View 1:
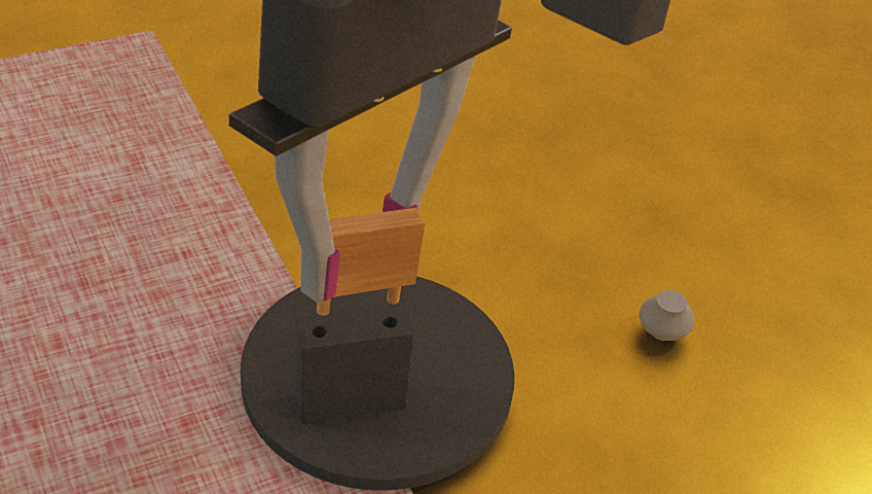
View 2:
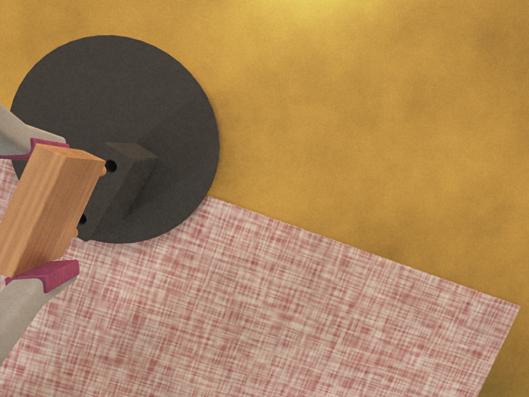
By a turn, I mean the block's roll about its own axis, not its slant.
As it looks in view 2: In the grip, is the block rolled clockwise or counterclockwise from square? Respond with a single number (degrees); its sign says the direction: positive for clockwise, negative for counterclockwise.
28
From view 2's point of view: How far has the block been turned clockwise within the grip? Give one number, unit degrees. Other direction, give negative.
28
